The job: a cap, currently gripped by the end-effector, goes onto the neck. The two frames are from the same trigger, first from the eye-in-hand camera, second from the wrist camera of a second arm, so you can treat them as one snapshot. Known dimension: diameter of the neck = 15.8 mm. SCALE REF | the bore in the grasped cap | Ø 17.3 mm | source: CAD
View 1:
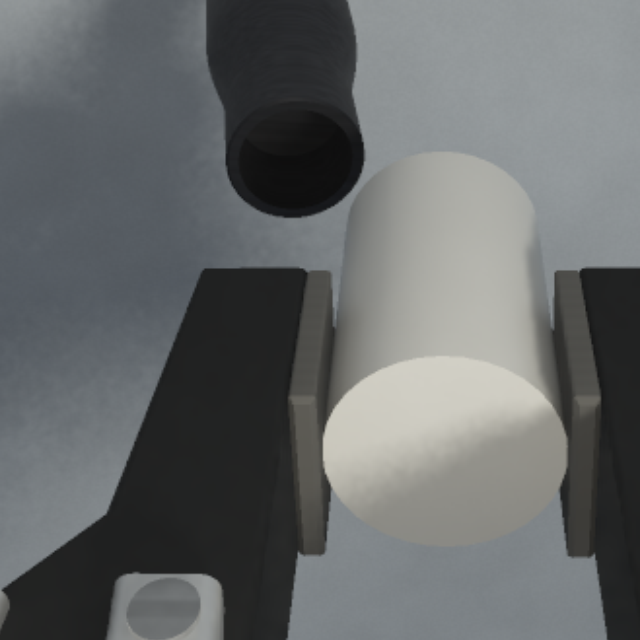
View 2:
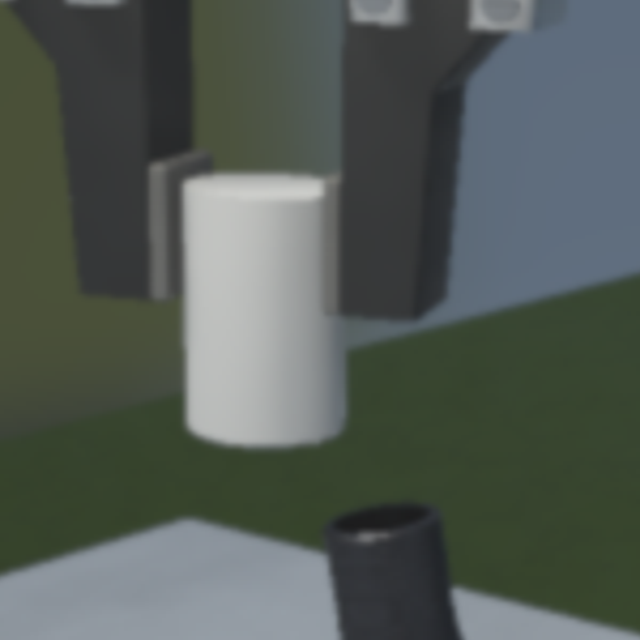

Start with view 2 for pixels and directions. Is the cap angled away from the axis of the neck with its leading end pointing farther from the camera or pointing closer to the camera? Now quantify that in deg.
farther, 3.0°
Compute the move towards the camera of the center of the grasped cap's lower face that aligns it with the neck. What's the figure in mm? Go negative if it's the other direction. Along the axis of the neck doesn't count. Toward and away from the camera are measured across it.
7
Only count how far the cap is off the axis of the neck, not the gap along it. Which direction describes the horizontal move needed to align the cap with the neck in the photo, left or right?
Right
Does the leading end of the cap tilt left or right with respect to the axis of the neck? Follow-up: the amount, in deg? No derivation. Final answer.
left, 9.0°
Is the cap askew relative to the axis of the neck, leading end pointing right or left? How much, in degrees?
left, 9.0°
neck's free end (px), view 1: [295, 160]
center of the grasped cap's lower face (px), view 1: [442, 233]
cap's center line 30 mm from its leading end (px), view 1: [444, 441]
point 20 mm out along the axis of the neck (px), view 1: [308, 264]
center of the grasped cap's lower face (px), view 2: [267, 425]
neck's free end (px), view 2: [381, 518]
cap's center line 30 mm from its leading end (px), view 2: [265, 198]
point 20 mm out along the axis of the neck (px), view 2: [358, 370]
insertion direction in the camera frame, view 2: [0.11, 0.95, 0.29]
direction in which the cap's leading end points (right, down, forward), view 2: [-0.05, 0.95, 0.32]
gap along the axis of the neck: 13 mm
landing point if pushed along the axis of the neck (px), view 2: [283, 519]
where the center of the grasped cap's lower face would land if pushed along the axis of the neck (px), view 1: [422, 168]
